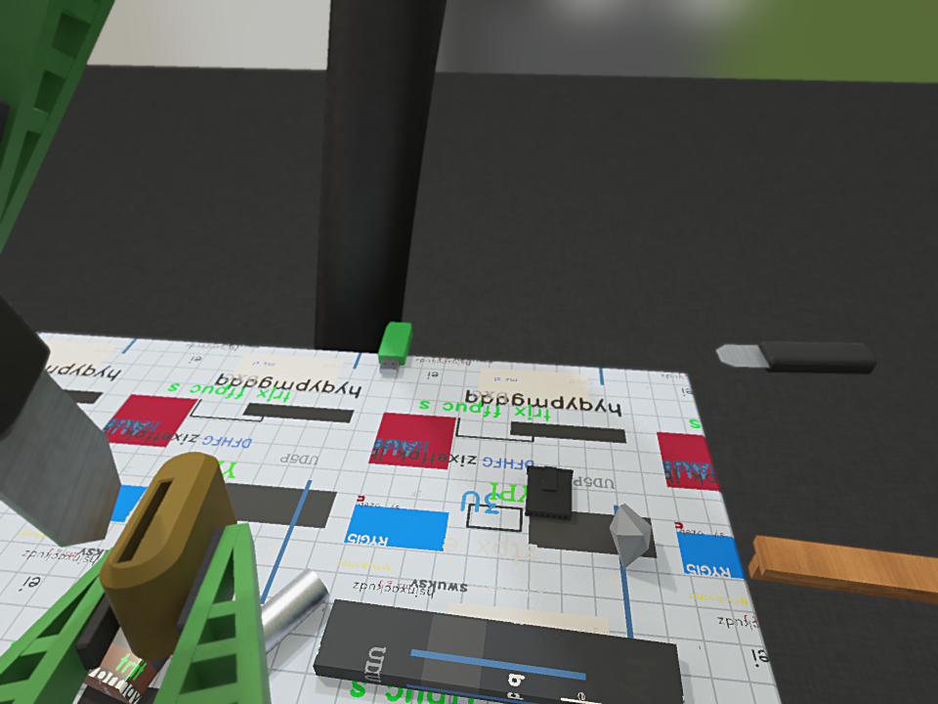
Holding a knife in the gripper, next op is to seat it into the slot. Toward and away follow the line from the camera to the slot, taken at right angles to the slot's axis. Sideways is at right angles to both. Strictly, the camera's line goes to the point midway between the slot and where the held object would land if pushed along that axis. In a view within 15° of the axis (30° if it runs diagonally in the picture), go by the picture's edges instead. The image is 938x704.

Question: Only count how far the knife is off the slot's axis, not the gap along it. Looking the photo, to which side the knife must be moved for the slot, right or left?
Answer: Right

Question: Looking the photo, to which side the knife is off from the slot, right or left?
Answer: Left

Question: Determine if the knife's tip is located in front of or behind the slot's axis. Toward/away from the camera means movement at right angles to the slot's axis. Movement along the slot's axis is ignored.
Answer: in front

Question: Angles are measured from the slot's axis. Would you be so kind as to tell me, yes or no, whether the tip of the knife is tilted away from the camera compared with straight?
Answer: Yes

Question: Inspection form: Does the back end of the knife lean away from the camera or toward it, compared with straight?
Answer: The back end leans 13° toward the camera.

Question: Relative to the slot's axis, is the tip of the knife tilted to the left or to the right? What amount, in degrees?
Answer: right, 15°
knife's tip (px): (112, 511)
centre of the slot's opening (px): (146, 516)
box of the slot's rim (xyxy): [115, 478, 172, 561]
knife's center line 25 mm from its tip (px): (20, 426)
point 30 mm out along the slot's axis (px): (93, 380)
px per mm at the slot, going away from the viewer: 2.6
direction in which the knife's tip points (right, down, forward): [0.16, 0.72, 0.67]
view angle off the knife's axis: 50°
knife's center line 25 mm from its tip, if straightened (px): (62, 392)
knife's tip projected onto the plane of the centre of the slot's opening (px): (121, 533)
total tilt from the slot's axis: 20°
